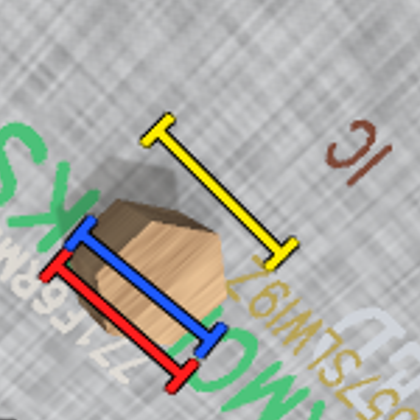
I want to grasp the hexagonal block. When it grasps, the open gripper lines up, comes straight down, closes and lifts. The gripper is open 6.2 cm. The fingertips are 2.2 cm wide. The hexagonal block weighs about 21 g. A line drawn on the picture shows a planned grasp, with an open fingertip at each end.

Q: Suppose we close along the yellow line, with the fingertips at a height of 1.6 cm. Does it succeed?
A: No.
